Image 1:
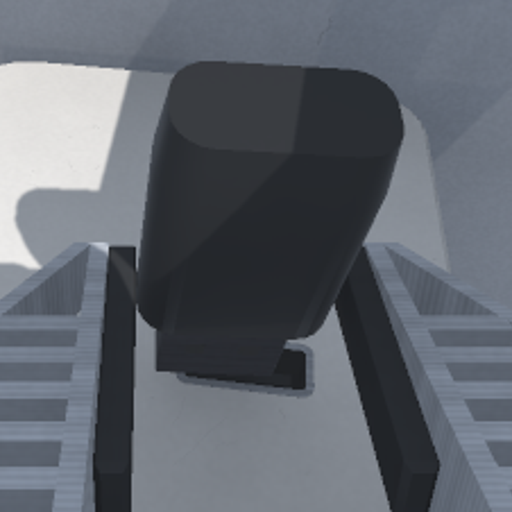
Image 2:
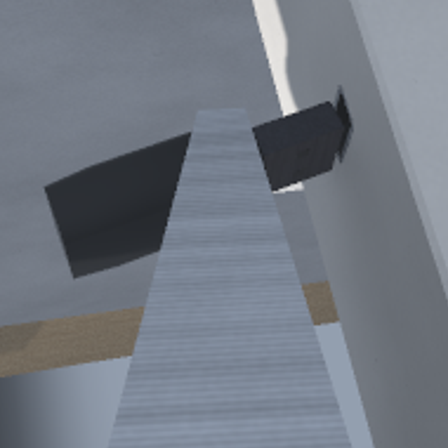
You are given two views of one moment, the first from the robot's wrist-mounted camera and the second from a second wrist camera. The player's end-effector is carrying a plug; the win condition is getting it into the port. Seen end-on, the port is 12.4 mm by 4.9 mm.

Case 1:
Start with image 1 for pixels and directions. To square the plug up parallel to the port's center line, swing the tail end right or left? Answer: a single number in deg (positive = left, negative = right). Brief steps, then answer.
Leading end at (213,354)
30 mm back along its center line: (265,179)
If it were straight, that would be at (236,128)
The difference has a component of 35.2 px right
At about 12.93 px/mm, that's 35.2 / 12.93 = 2.7 mm
Its tail end leans asin(2.7 / 30) = 5° that way, so its leading end points left
=> +5
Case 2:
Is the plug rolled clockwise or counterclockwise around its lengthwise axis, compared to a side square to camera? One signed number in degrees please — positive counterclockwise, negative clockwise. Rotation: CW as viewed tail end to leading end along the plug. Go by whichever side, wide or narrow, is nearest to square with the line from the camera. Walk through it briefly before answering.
Across its leading end, its midline runs from (154,351) to (270,356)
Square to the camera, that would run from (157,336) to (269,372)
So it's rolled about 17° counterclockwise
=> +17
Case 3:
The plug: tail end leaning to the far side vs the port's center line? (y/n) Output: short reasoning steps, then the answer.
Leading end at (213,354)
30 mm back along its center line: (265,179)
If it were straight, that would be at (236,128)
The difference has a component of 41.4 px to the near side
At about 8.33 px/mm, that's 41.4 / 8.33 = 5.0 mm
Its tail end leans asin(5.0 / 30) = 10° that way, so its leading end points to the far side
=> no
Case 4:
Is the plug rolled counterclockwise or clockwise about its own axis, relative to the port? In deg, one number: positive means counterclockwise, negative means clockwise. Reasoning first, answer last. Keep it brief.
Across its leading end, its midline runs from (154,351) to (270,356)
Matched to the port, that would run from (155,345) to (270,363)
So it's rolled about 7° counterclockwise
=> +7
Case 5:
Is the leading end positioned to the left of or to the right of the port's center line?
left
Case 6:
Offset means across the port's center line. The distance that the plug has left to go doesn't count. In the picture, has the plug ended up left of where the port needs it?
Yes
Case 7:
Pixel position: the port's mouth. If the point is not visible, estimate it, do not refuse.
(245,363)
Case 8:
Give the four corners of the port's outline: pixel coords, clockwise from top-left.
(188,337), (305,351), (305,390), (183,376)
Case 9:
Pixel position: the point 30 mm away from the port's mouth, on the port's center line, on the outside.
(277,141)
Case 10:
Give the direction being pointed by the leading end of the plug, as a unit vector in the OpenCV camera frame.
[-0.08, 0.62, 0.78]
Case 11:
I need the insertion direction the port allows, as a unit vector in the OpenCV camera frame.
[-0.02, 0.75, 0.66]
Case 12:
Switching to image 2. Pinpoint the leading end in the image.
(331,136)
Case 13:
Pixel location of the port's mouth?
(340,125)
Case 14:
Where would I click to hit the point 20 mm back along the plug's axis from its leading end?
(194,185)
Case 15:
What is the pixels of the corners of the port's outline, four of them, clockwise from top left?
(341,89), (351,124), (340,158), (330,126)
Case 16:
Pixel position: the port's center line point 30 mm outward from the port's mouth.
(116,172)
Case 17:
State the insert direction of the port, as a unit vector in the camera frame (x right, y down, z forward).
[0.97, -0.20, 0.11]
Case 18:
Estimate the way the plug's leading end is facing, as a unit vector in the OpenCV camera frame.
[0.92, -0.31, 0.25]
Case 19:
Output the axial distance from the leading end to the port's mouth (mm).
0.9 mm
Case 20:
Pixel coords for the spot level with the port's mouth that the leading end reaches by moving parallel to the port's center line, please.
(337,134)
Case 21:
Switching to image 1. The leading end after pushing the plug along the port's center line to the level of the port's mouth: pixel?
(212,359)
